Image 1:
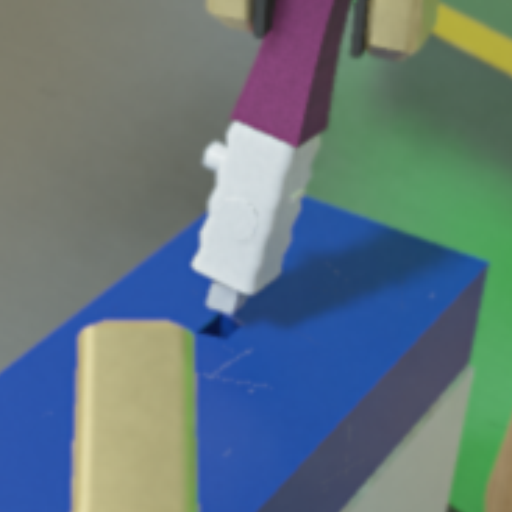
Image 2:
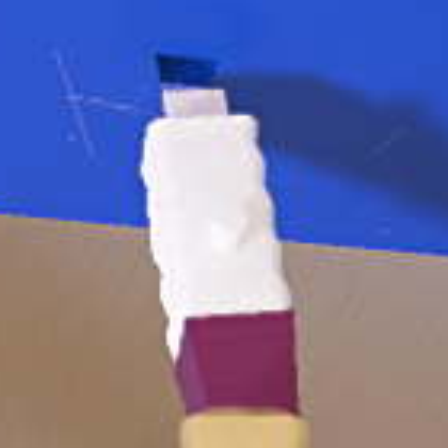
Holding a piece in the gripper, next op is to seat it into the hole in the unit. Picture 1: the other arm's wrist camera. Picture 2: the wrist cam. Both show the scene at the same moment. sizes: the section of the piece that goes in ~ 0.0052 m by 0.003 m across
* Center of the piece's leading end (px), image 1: (227, 304)
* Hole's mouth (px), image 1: (222, 326)
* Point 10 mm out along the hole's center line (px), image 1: (228, 255)
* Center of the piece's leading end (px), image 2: (190, 101)
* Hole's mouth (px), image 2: (186, 73)
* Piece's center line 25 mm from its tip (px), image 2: (234, 353)
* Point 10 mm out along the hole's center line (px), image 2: (186, 158)
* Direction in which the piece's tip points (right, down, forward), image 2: [-0.16, -0.85, 0.51]
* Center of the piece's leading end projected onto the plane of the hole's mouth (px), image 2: (190, 75)
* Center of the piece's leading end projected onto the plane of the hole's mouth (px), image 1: (225, 325)

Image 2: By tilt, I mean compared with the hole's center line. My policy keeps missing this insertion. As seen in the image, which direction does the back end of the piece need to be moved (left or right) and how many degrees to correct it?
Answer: Left, 8 degrees

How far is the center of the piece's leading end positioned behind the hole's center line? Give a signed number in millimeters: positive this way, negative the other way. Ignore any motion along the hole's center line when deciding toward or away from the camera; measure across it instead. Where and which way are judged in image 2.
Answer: +0.3

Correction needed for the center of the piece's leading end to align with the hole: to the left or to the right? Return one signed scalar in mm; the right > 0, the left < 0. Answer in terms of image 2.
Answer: -0.4

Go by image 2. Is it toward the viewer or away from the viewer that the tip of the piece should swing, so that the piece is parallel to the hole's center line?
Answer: Away

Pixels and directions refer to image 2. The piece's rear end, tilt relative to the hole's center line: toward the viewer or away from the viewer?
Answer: Away

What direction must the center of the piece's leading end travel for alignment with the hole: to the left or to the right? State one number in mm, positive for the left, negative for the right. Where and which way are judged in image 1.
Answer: +0.4
